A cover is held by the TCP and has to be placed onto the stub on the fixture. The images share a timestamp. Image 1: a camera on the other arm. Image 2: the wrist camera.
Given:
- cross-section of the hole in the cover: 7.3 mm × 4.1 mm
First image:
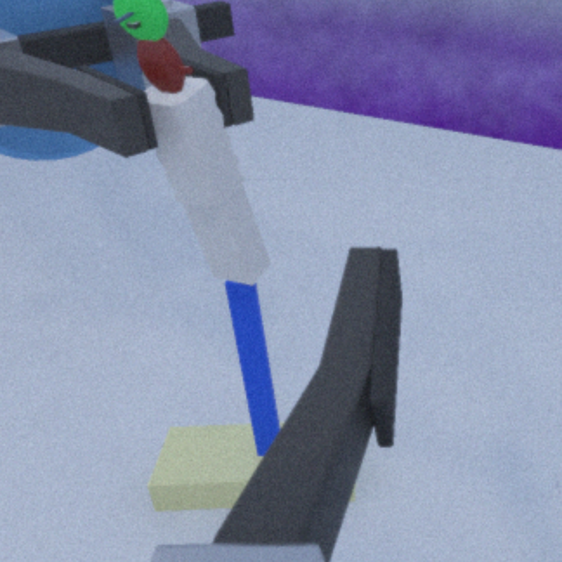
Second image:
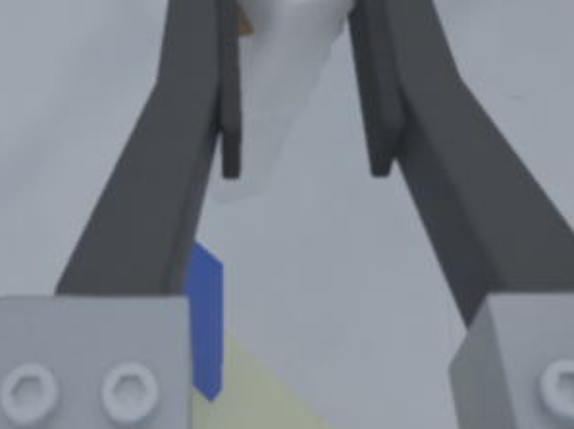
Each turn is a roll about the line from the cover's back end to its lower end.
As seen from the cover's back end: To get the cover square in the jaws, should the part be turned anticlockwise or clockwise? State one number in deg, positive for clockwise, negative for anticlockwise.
21
